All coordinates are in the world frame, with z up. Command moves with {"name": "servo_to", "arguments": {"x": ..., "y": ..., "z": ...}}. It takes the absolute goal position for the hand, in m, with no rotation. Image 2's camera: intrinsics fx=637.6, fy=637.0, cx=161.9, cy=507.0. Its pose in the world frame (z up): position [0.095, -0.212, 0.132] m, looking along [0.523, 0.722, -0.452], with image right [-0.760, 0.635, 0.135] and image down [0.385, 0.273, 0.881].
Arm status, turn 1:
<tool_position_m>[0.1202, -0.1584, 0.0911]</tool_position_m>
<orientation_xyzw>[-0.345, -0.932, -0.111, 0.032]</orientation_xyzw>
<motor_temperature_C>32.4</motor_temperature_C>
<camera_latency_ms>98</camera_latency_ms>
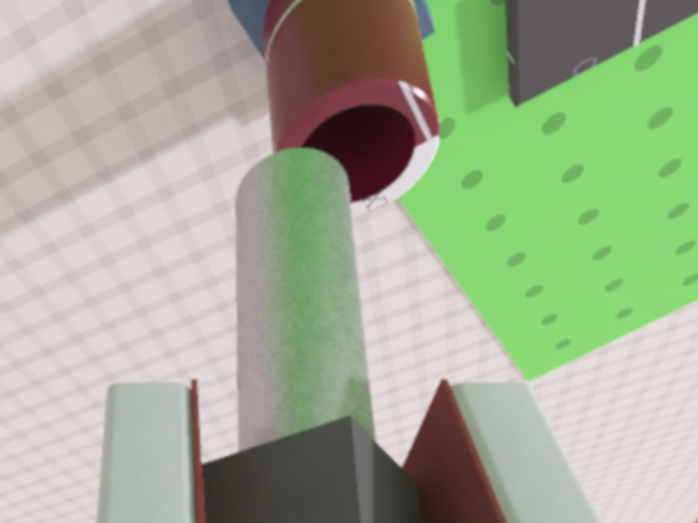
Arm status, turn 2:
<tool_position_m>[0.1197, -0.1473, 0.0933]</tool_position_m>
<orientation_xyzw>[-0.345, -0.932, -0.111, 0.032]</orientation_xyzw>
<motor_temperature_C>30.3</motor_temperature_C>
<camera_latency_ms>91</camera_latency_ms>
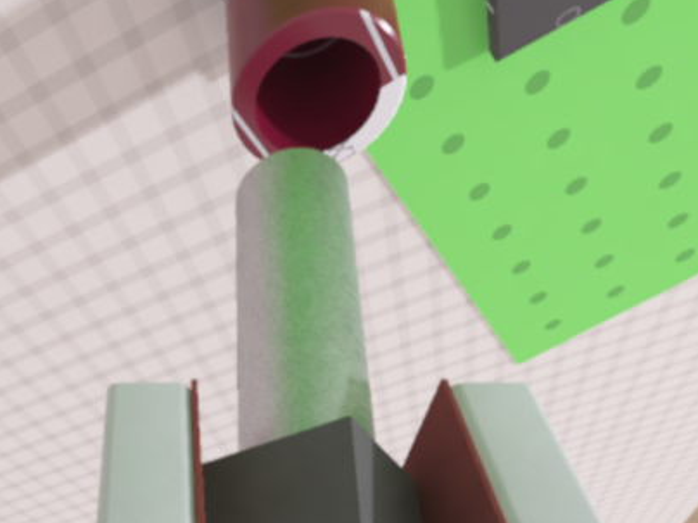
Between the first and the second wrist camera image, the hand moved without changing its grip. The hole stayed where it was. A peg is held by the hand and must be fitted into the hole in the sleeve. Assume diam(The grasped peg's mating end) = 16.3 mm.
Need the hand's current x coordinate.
0.1197
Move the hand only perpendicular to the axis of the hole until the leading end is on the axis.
{"name": "servo_to", "arguments": {"x": 0.1138, "y": -0.1486, "z": 0.0944}}
